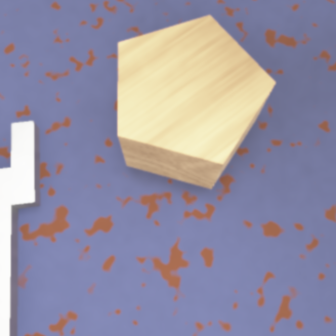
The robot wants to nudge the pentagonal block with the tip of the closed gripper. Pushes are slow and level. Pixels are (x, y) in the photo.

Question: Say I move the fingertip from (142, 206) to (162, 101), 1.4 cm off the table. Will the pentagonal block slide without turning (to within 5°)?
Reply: No
